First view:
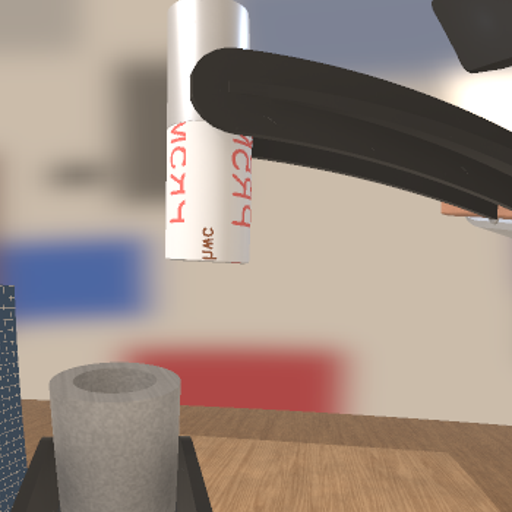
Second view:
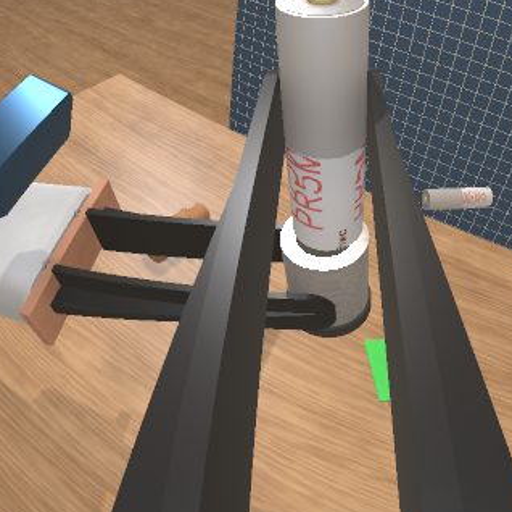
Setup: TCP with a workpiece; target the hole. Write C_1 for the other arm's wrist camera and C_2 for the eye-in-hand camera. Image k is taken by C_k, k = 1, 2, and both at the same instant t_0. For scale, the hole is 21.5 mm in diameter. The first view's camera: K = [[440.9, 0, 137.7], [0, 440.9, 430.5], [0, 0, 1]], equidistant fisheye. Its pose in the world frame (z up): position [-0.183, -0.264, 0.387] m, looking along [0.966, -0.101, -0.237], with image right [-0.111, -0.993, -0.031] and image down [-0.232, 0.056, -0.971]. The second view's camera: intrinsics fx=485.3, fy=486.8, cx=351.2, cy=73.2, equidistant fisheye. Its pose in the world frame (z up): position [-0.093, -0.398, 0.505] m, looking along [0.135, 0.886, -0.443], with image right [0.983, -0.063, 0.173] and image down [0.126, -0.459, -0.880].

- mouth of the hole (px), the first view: (114, 379)
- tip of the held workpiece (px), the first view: (207, 261)
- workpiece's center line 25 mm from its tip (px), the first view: (209, 164)
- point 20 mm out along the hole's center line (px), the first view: (113, 301)
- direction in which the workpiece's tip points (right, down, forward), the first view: [-0.01, 0.92, 0.39]
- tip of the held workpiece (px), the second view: (328, 225)
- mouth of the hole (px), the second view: (324, 236)
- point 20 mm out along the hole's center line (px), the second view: (321, 197)
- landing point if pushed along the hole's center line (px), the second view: (331, 285)
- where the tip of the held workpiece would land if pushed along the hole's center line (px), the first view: (203, 374)
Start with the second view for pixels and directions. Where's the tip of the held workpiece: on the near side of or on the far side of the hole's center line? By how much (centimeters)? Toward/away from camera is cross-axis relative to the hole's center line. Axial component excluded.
2.36 cm to the near side
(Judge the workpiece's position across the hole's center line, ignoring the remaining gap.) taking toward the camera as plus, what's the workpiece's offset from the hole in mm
+23.6 mm
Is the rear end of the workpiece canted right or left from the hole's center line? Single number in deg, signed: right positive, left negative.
+1
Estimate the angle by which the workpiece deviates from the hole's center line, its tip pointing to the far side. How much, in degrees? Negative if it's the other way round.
+1
